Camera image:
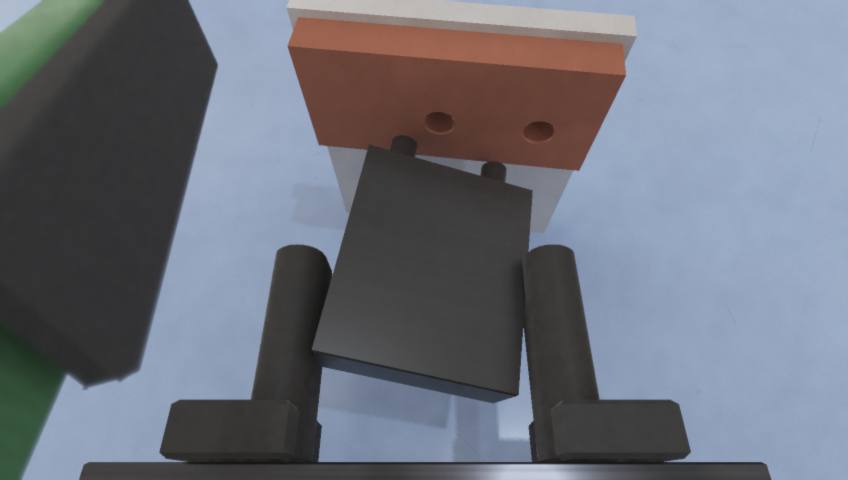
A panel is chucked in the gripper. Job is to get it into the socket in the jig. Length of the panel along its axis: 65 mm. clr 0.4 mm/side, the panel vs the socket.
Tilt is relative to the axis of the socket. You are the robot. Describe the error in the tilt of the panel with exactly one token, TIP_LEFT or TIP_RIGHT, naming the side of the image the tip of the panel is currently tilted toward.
TIP_RIGHT
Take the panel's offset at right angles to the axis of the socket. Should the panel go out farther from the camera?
No
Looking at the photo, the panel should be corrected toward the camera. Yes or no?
Yes
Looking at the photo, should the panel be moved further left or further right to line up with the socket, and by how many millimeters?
Further right, 10.1 mm
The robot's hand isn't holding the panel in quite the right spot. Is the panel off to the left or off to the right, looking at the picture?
It's off to the left.
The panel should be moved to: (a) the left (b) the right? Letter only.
b
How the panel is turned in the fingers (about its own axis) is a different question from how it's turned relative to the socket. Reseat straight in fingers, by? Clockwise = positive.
-13°
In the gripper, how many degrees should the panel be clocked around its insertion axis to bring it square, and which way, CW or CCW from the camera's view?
13° CCW
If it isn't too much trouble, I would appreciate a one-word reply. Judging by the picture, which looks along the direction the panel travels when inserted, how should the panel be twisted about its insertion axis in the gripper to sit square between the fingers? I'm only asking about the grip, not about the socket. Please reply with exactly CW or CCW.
CCW
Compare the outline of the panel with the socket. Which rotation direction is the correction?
Counterclockwise
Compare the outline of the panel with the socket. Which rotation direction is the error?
Clockwise
